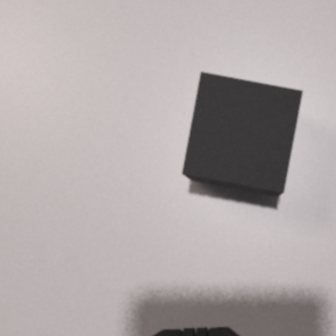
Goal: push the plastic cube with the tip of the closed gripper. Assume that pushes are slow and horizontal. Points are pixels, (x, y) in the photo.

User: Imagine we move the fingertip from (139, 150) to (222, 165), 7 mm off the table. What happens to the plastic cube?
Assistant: It slides, and turns counterclockwise by about 55° (seen from above).
